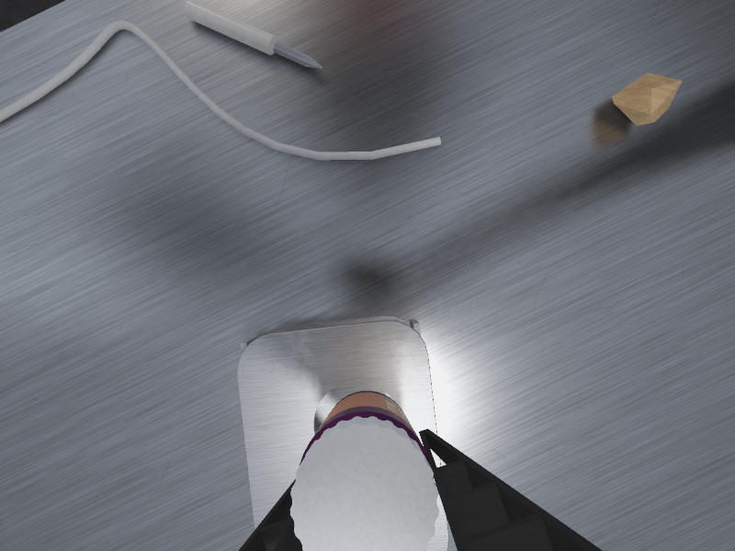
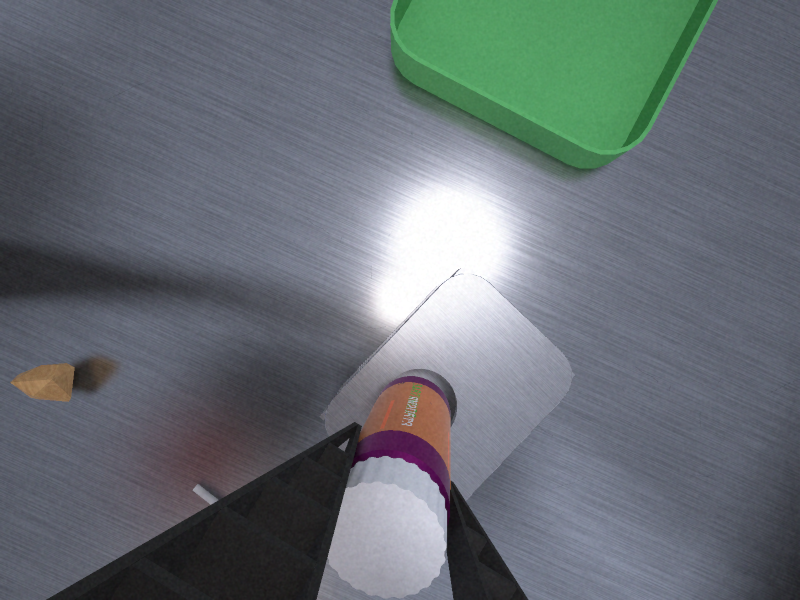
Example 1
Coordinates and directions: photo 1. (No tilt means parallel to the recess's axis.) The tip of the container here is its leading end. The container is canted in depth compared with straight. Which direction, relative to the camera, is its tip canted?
Away from the camera
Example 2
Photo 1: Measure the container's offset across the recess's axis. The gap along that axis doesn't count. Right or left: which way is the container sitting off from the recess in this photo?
right
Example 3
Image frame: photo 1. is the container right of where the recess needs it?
yes
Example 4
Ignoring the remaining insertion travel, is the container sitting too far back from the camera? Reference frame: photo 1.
No.
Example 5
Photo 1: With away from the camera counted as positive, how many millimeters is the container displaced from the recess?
-2 mm
